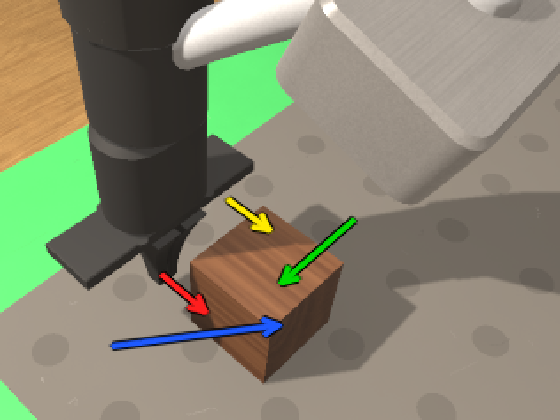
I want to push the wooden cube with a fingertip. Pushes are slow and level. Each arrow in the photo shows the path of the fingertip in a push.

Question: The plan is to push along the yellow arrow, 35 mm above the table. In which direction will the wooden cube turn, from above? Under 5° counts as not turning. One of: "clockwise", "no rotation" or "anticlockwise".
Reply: clockwise
